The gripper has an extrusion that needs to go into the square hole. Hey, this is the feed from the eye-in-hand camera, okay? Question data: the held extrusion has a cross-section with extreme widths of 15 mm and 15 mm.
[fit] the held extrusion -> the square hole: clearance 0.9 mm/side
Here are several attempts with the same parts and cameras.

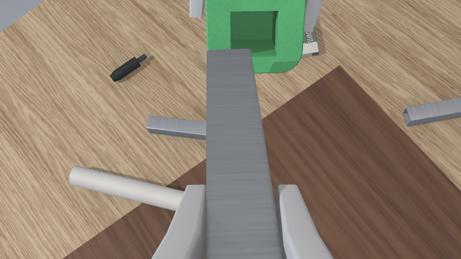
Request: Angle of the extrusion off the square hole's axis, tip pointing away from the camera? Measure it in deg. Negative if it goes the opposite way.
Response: -8
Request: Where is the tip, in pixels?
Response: [229, 68]
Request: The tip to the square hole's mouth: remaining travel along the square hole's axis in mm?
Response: 9.5 mm

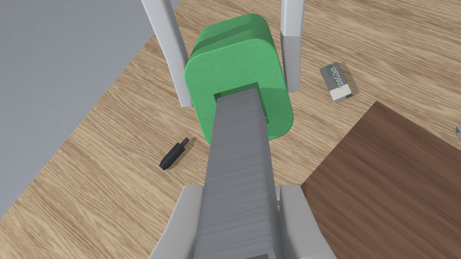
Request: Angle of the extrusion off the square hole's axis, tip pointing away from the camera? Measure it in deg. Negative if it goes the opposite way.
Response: 0
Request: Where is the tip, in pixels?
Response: [241, 111]
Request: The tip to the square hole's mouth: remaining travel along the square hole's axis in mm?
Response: 1.5 mm

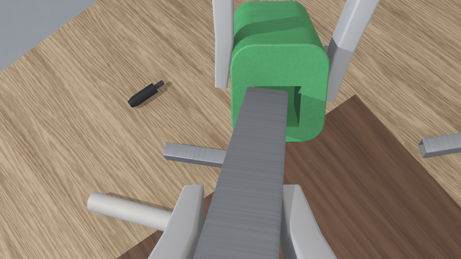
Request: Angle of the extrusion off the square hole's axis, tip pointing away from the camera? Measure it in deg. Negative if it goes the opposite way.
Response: +6
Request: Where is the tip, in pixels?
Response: [265, 108]
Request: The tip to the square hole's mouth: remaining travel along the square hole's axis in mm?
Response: 1.6 mm

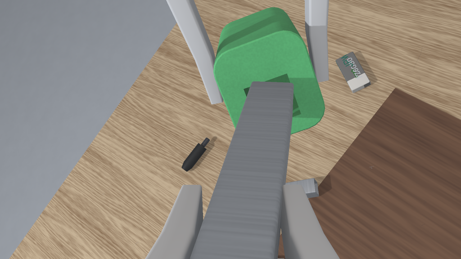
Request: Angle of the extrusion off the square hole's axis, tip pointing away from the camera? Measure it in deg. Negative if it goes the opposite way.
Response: -2
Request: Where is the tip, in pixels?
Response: [272, 101]
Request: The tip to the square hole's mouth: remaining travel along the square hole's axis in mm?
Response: 4.5 mm

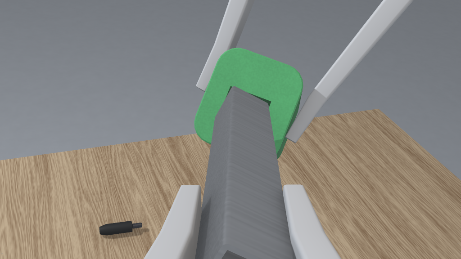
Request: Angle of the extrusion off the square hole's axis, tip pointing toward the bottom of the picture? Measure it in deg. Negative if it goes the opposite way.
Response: -27
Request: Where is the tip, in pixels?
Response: [241, 111]
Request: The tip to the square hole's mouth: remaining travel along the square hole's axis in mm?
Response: Hard to tell from nearly end-on: roughly 0 to 9 mm. A look from the side would settle it.
